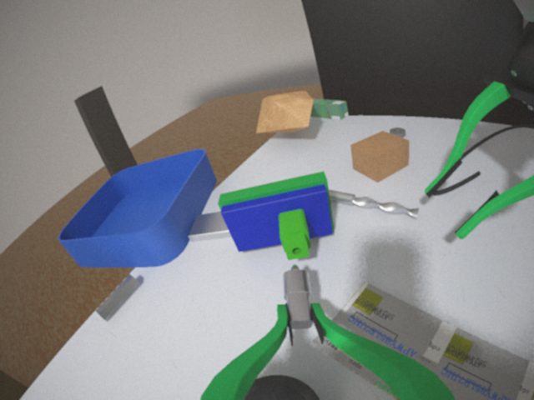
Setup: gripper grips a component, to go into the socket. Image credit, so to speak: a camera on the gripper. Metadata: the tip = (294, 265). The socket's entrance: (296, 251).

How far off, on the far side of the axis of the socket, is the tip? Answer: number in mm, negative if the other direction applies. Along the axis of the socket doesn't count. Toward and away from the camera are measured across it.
+3.5

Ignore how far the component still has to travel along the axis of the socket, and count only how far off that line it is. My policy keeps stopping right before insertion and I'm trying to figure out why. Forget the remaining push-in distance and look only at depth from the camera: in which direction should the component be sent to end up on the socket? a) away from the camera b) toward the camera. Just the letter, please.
b

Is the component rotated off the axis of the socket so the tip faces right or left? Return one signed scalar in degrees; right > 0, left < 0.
0.0

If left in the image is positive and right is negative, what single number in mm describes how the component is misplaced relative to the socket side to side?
+2.2 mm

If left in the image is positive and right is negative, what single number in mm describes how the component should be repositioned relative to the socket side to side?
-2.2 mm

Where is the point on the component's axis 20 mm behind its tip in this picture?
(297, 292)

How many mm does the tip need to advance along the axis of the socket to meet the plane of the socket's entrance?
9.0 mm

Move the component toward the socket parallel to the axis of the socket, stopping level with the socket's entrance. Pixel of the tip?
(293, 255)

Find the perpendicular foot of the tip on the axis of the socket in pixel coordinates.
(298, 261)
